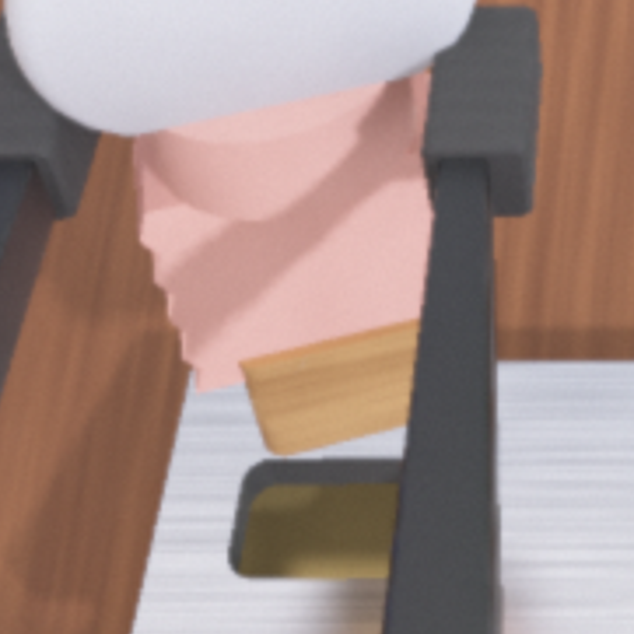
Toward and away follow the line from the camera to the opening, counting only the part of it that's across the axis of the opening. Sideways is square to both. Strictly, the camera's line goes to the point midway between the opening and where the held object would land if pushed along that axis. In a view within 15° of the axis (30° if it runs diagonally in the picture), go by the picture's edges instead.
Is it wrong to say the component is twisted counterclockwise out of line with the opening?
No
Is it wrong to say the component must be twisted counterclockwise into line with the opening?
Yes
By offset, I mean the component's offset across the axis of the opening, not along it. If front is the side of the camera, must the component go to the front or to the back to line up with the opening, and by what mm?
To the front, 0.7 mm.
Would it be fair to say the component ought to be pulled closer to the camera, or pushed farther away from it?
pulled
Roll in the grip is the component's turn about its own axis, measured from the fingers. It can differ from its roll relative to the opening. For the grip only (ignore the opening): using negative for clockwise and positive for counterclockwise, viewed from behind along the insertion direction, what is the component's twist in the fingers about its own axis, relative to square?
16°
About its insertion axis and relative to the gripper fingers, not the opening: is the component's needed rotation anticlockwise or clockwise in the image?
clockwise
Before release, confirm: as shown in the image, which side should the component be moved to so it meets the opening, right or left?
Left
